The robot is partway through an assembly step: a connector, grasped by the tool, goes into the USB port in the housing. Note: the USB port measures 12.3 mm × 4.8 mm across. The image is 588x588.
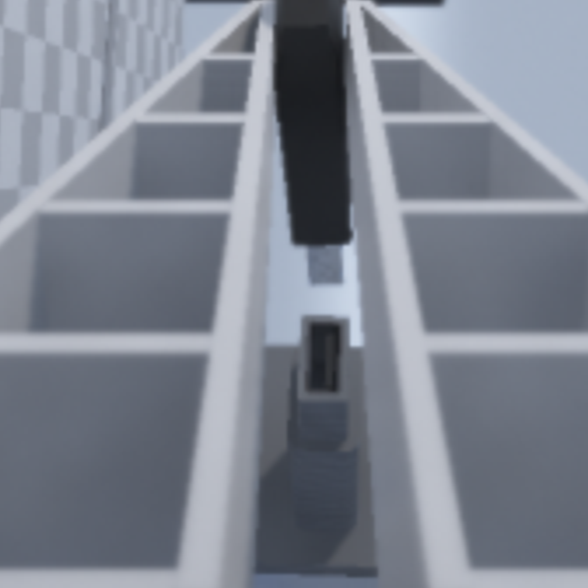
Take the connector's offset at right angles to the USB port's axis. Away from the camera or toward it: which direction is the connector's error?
Toward the camera.

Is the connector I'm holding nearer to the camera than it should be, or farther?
It's nearer than it should be.

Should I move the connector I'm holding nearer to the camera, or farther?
I should move it farther.

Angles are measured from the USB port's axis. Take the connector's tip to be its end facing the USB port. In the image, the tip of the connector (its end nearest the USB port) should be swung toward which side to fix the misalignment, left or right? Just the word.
left
